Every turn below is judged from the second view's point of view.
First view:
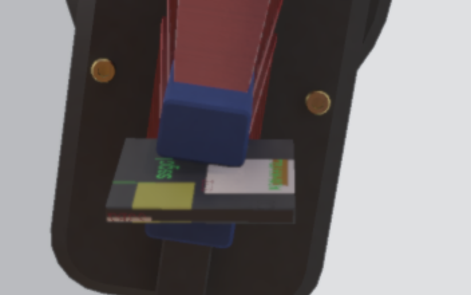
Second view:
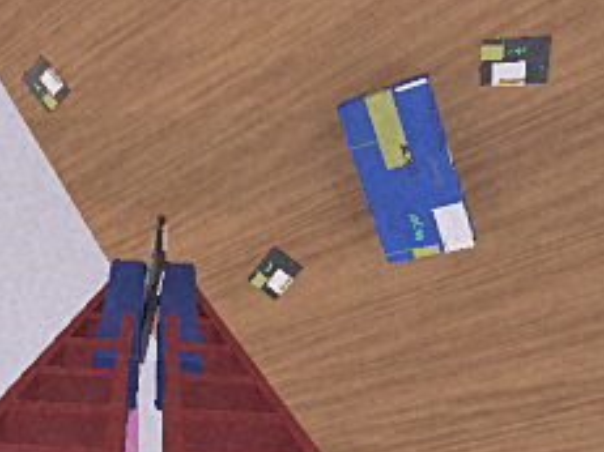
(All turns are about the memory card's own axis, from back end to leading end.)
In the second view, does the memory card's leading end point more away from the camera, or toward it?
Away
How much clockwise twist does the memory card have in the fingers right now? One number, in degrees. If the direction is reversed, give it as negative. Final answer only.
+8
